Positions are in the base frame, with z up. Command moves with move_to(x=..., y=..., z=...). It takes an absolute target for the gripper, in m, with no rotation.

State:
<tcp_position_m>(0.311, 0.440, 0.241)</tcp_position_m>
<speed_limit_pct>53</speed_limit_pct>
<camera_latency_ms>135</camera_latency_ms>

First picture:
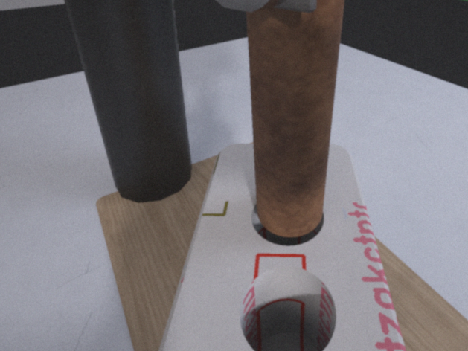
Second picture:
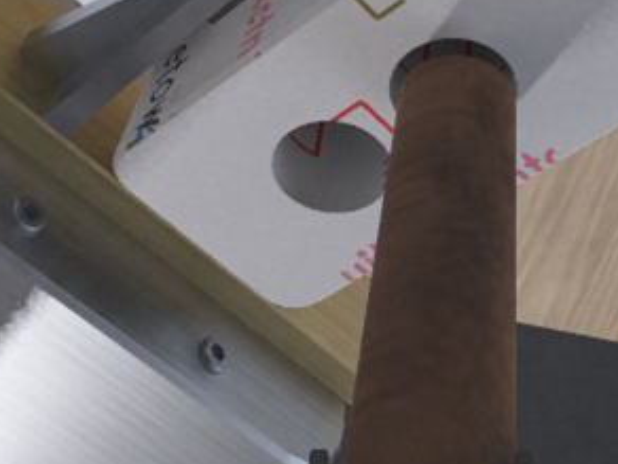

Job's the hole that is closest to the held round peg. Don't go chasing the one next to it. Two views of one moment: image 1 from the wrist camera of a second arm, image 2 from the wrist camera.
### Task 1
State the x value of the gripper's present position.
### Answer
0.311
